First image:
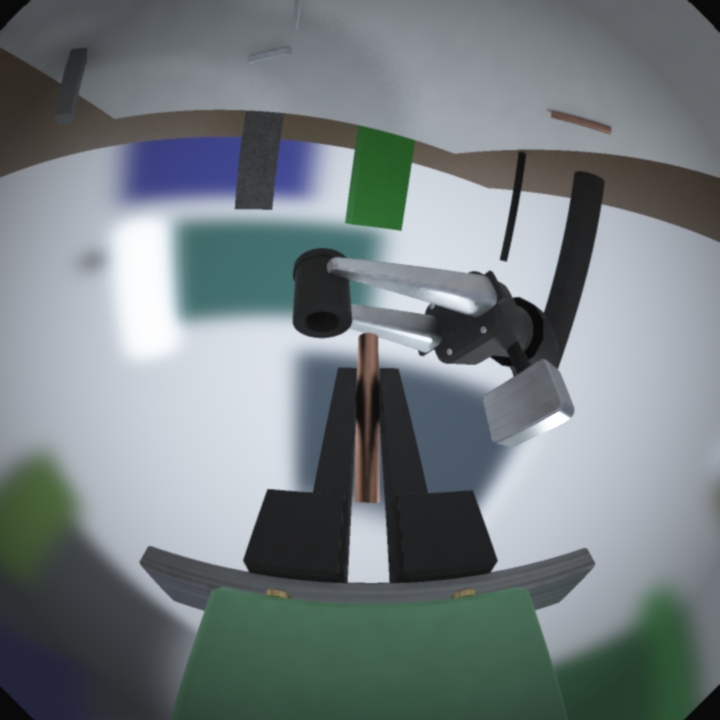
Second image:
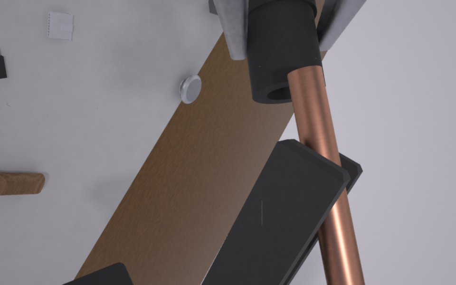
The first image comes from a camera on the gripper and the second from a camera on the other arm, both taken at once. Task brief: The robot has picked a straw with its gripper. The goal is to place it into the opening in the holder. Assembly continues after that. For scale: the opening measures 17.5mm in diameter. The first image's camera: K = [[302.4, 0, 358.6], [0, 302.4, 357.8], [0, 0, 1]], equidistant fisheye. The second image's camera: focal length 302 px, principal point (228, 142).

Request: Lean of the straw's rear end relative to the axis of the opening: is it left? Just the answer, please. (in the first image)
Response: yes
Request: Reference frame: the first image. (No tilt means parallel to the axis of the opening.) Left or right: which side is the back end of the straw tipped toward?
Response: Left
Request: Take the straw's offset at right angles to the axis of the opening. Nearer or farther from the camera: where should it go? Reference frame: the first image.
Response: nearer
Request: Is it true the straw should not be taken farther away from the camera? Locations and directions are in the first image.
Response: Yes
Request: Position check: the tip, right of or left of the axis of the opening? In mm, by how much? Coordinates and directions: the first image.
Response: right, 22.4 mm
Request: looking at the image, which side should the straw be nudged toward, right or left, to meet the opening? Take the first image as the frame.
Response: left
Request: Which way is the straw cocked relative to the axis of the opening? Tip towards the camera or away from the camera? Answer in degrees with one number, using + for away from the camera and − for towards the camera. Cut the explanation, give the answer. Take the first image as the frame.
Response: 0
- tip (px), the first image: (368, 338)
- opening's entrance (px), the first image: (322, 322)
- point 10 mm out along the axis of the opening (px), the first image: (322, 340)
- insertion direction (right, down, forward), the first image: [-0.07, -0.88, 0.47]
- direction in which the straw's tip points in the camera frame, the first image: [0.02, -0.89, 0.46]
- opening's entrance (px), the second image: (288, 93)
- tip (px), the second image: (304, 71)
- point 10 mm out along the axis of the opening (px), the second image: (291, 117)
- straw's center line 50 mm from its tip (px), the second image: (335, 232)
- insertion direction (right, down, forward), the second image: [-0.11, -0.98, 0.16]
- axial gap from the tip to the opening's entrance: 1.8 mm
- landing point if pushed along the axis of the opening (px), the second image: (303, 66)
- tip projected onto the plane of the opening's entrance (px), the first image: (367, 335)
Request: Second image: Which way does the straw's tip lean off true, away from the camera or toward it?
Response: Toward
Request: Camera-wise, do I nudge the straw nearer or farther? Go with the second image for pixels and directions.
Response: farther
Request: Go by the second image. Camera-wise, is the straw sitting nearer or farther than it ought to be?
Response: nearer
